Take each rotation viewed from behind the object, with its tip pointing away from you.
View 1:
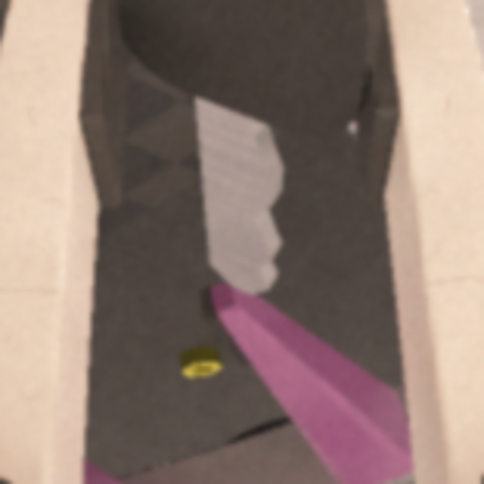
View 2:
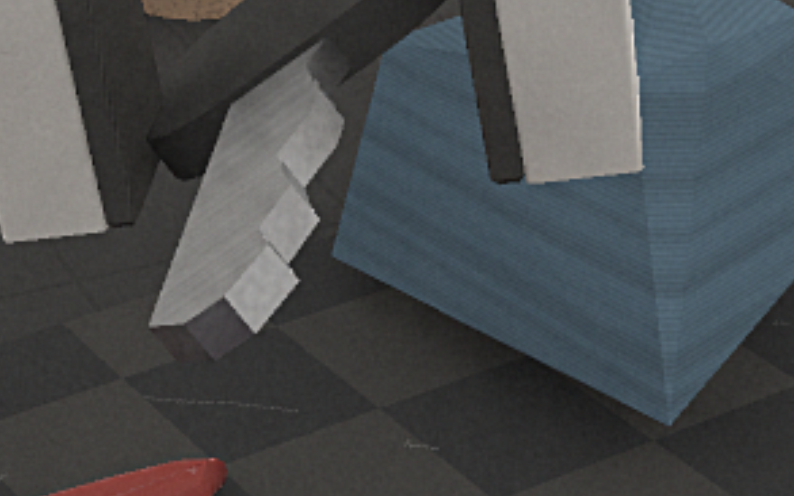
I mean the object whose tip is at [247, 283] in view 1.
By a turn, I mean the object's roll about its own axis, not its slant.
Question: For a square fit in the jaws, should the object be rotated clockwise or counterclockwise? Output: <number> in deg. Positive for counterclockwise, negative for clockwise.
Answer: 28.4
